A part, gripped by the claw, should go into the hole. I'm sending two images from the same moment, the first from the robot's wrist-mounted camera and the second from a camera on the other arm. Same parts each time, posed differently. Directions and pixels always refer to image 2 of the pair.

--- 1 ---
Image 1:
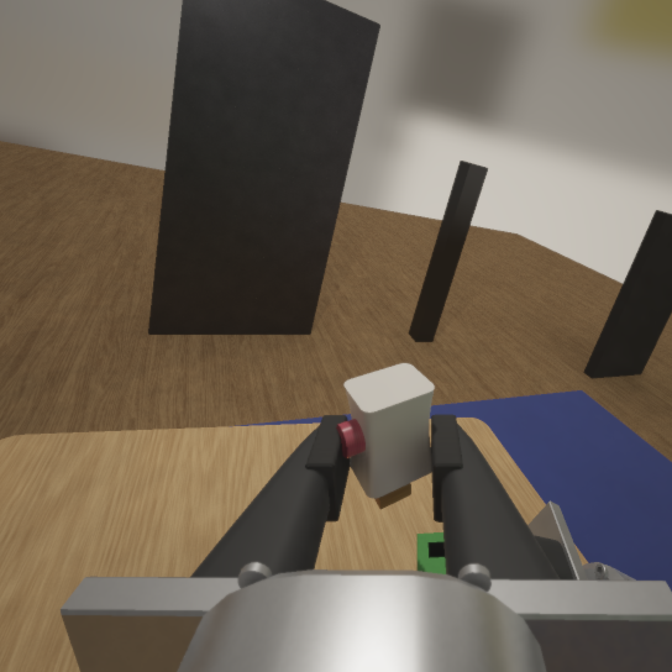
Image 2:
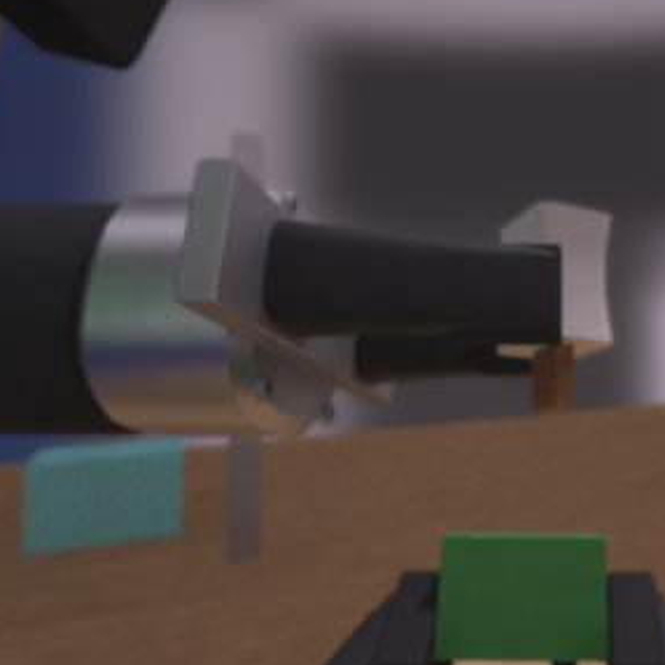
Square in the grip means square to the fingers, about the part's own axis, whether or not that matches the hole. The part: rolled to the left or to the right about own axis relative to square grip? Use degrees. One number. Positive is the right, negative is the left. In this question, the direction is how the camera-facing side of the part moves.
30.7

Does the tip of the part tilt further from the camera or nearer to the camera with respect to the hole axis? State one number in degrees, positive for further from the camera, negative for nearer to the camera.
5.0

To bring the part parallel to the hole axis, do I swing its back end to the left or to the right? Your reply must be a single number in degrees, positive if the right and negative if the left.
-0.1
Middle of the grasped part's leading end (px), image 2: (552, 409)
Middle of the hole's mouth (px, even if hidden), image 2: (564, 541)

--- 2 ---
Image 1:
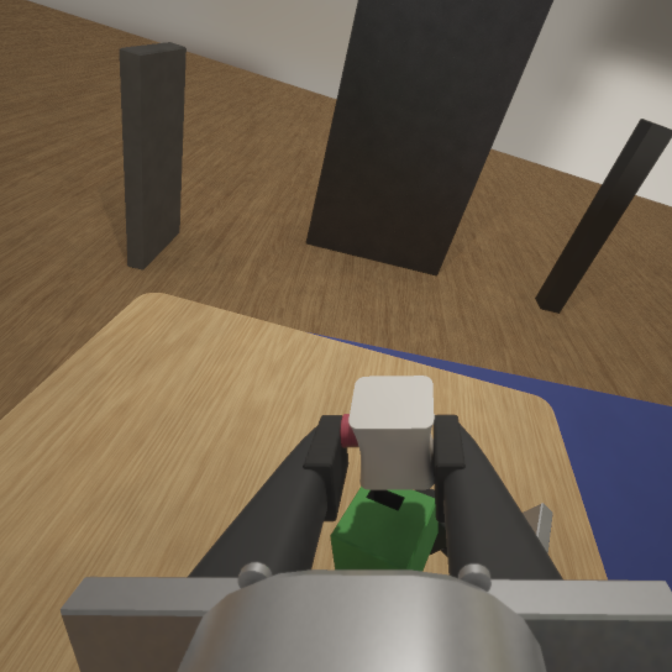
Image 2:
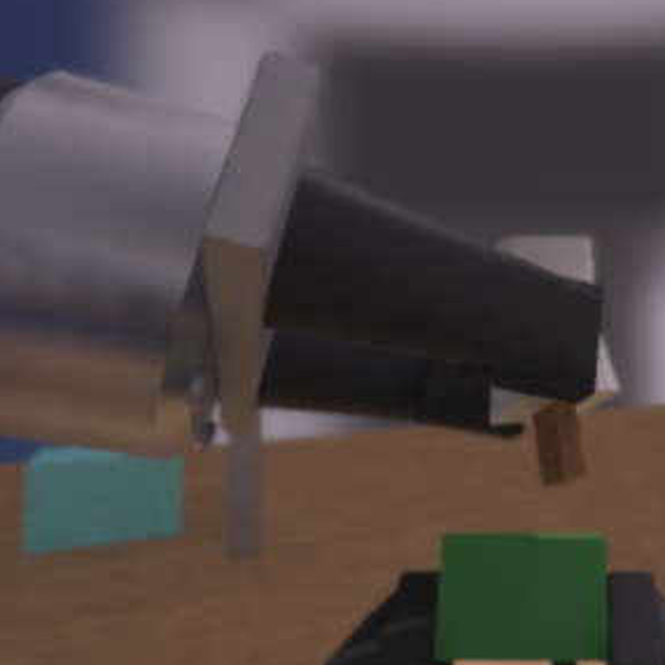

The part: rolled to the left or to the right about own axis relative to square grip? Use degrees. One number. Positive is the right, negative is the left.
-0.3

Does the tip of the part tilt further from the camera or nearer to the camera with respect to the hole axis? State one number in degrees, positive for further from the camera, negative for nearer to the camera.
3.0

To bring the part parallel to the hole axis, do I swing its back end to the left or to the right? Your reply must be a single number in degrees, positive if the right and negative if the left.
9.1
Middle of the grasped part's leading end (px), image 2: (563, 482)
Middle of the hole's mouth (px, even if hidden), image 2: (564, 541)
